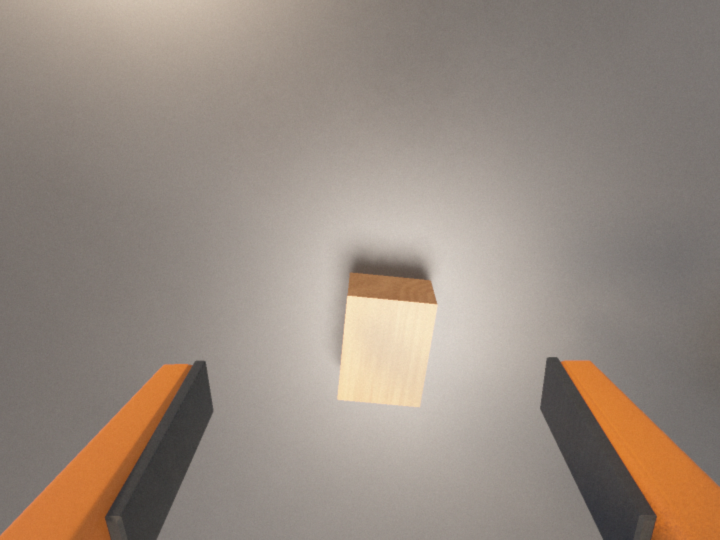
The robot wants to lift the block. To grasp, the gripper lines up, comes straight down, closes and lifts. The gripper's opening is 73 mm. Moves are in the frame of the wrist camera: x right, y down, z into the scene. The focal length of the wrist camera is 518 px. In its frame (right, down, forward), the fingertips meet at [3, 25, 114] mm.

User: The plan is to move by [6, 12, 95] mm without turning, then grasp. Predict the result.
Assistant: The fingers miss it, and close on air.

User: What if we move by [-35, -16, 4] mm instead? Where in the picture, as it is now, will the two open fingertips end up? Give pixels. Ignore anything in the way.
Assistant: [62, 313] and [380, 309]

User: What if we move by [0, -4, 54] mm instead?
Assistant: [258, 337] and [483, 334]

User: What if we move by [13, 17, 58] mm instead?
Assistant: [300, 398] and [520, 397]

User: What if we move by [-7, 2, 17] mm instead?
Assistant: [203, 377] and [491, 375]

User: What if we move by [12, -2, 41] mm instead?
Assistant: [290, 348] and [535, 346]

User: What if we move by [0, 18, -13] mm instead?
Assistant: [191, 492] and [565, 490]
